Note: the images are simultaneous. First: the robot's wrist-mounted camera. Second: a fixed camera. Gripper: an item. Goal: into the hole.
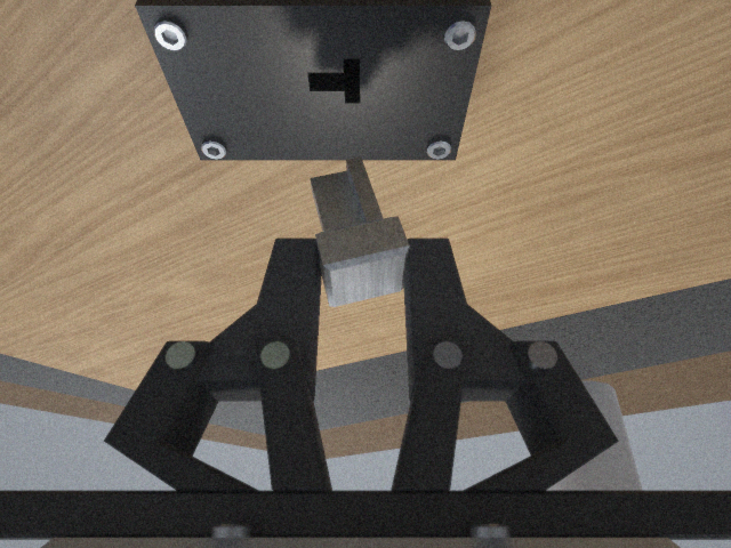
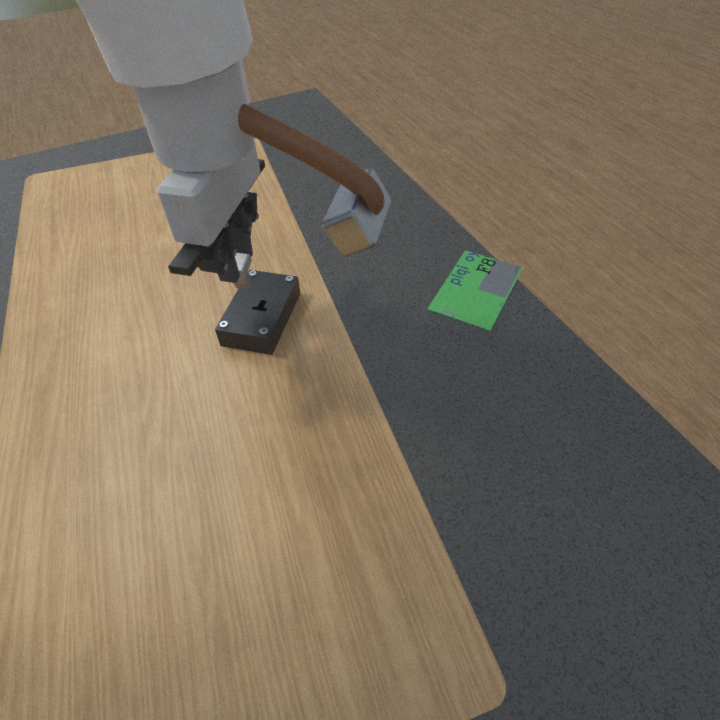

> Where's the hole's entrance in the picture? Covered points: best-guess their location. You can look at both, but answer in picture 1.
(334, 82)

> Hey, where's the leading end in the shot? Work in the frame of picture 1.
(335, 179)

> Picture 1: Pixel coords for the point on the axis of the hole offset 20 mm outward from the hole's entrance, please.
(331, 143)

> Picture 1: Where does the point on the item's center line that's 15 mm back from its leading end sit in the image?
(352, 231)

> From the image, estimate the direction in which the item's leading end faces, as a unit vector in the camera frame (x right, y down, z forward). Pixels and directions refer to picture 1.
[-0.26, -0.83, 0.49]

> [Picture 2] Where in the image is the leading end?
(245, 282)

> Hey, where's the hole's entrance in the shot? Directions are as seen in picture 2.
(261, 305)

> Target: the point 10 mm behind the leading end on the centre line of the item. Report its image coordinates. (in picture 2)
(241, 275)

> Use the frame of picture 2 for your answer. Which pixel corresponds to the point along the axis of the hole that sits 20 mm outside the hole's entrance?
(256, 286)

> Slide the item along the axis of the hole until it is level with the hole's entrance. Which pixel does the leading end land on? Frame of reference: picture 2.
(251, 304)

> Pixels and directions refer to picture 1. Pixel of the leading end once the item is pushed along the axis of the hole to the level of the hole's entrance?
(338, 111)

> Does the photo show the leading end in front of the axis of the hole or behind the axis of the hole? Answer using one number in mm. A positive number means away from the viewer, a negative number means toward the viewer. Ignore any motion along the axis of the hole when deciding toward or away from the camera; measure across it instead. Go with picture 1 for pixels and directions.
+8.4

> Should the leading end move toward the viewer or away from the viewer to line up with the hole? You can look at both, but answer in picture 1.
toward

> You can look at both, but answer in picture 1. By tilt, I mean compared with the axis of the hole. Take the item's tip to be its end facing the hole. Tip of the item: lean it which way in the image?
Right

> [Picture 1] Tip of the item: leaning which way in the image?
Left

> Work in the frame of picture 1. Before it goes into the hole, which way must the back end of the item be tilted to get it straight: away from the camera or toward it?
The back end must be tilted 2° away from the camera.

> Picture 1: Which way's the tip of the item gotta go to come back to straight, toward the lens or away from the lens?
Toward

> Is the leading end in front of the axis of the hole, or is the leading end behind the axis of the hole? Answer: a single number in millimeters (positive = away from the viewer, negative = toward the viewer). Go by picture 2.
+3.7

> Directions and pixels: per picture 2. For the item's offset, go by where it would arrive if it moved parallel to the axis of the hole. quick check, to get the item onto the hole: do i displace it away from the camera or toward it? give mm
toward the camera, 3.7 mm

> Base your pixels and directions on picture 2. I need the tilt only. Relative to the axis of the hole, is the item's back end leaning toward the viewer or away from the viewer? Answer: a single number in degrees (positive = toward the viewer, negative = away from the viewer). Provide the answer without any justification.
+13
